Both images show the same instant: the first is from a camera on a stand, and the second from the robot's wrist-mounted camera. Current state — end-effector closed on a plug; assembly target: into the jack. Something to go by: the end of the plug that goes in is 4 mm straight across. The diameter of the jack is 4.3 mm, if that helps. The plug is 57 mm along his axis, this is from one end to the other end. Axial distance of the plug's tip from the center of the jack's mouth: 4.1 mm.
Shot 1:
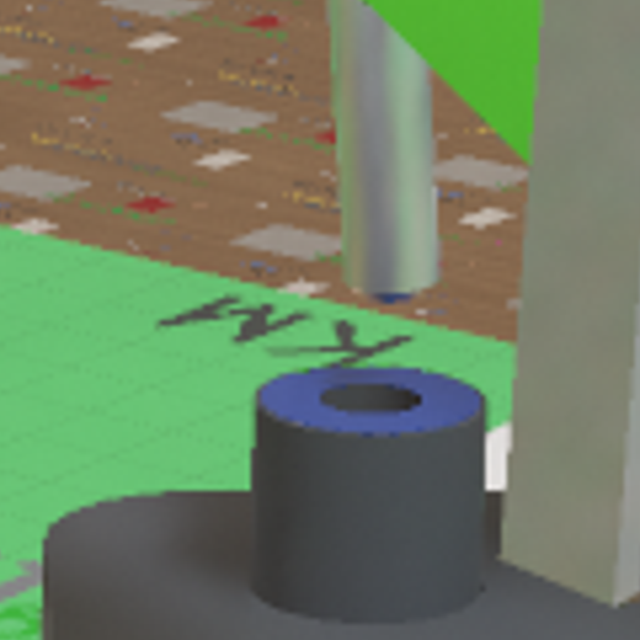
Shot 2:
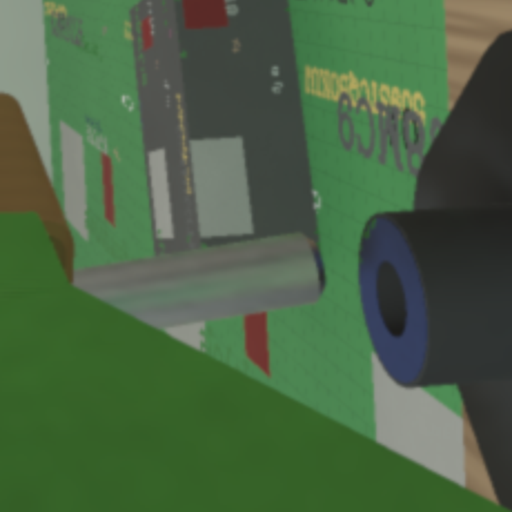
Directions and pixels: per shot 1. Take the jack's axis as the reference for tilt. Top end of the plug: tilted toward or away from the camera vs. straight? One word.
toward
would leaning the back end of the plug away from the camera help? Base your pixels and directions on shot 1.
yes
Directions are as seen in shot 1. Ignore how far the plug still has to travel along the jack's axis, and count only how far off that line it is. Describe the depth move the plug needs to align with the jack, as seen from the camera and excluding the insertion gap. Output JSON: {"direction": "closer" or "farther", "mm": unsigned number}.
{"direction": "closer", "mm": 2}
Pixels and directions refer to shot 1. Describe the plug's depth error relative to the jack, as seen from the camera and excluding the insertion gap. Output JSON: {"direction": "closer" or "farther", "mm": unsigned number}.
{"direction": "farther", "mm": 2}
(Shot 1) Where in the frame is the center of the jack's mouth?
(370, 399)
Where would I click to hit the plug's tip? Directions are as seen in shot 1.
(393, 291)
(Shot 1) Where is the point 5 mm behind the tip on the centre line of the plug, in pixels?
(386, 176)
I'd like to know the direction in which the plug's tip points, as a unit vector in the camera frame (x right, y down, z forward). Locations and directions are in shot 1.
[0.06, 0.89, 0.45]
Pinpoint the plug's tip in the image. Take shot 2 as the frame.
(317, 265)
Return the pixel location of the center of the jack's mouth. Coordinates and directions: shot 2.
(391, 298)
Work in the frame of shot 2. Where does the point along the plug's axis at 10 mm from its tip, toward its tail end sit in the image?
(145, 294)
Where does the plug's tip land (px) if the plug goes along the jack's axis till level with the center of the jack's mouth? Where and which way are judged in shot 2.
(386, 260)
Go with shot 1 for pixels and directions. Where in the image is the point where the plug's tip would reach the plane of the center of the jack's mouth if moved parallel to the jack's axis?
(389, 385)
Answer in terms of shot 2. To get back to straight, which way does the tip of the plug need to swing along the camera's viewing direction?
Away from the camera
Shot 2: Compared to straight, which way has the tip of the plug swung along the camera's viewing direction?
Toward the camera
